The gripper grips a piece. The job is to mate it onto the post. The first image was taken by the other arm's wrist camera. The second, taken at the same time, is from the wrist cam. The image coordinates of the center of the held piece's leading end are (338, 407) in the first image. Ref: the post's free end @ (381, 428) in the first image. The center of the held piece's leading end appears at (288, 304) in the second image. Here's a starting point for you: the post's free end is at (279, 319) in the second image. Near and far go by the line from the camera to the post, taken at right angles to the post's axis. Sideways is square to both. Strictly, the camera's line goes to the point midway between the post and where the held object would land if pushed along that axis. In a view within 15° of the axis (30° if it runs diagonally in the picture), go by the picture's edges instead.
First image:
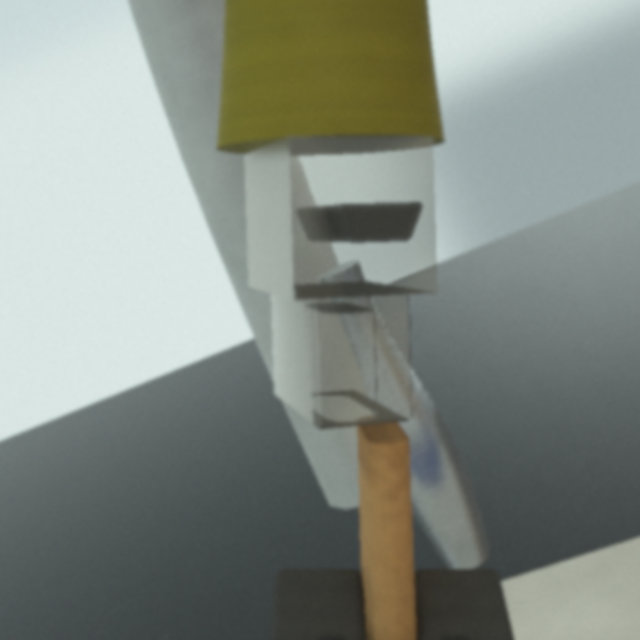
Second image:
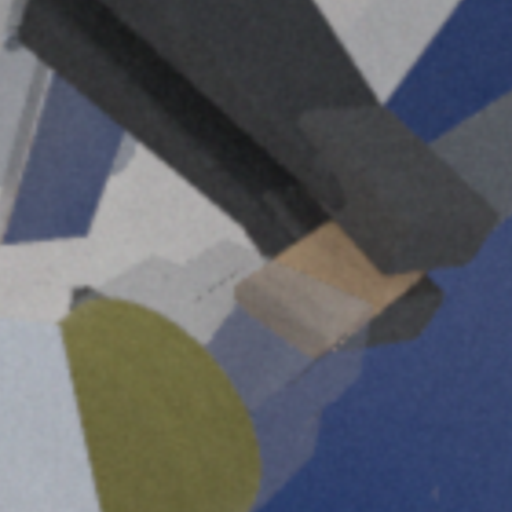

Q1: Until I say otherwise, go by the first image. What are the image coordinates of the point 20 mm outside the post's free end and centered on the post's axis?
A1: (374, 210)
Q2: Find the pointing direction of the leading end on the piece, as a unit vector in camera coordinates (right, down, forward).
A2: [0.03, 1.00, 0.03]
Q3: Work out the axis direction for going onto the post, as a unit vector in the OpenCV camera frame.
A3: [0.03, 1.00, 0.04]
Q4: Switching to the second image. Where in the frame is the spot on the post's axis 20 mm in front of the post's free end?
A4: (166, 403)
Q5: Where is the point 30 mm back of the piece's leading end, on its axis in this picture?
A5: (103, 446)
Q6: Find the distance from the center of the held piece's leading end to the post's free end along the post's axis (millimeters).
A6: 2.0 mm
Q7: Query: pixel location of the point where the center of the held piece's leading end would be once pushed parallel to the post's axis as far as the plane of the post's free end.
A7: (298, 297)
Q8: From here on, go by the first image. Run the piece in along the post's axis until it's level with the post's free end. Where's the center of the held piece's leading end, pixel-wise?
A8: (339, 428)
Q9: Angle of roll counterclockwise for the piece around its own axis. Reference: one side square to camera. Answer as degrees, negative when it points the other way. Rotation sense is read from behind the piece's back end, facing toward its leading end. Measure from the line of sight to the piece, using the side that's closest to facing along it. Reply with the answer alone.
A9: 16
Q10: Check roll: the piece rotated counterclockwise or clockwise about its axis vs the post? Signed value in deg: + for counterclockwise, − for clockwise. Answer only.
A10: 11
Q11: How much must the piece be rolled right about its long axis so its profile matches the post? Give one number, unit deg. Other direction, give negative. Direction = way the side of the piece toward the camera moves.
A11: -11
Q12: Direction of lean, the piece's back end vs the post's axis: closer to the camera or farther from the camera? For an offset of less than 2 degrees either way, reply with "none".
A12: none
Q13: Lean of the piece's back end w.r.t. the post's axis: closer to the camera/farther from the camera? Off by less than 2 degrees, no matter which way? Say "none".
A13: none
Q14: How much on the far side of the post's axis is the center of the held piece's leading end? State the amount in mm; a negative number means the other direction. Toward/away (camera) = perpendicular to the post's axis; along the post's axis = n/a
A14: 0.4
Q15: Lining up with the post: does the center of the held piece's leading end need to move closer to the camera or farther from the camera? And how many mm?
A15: closer, 0.4 mm
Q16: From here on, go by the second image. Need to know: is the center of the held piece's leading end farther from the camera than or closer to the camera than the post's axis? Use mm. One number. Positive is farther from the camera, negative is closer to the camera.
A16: -3.9
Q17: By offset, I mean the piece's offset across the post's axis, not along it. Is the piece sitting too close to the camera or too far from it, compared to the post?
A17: Too close
